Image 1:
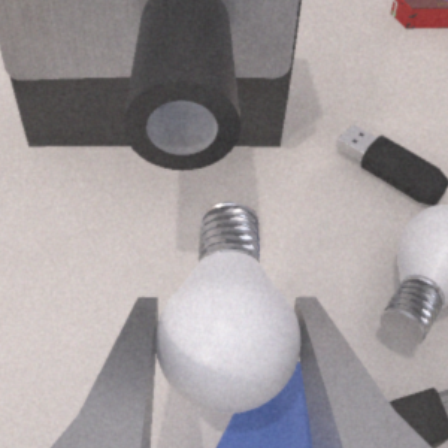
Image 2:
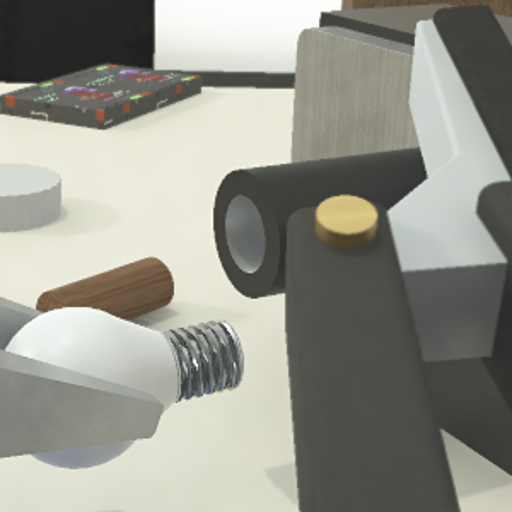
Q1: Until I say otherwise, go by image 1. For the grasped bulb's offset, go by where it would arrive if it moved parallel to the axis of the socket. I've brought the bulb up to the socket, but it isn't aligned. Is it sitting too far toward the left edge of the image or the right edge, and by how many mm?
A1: The right edge, 10.4 mm
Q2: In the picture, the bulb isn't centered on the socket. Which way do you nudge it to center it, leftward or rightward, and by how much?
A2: Leftward, 10.4 mm
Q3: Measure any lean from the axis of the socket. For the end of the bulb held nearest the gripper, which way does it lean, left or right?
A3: left
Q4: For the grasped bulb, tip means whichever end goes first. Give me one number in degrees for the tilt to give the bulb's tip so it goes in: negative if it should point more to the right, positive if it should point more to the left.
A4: +2°
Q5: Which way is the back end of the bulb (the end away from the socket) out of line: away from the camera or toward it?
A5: Away from the camera
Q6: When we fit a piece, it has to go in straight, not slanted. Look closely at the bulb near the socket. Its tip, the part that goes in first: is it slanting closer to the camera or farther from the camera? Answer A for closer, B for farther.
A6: A
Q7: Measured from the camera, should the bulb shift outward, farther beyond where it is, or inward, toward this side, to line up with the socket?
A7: Inward
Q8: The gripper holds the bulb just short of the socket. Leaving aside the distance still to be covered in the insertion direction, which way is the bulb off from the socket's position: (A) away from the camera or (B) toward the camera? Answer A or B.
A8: A
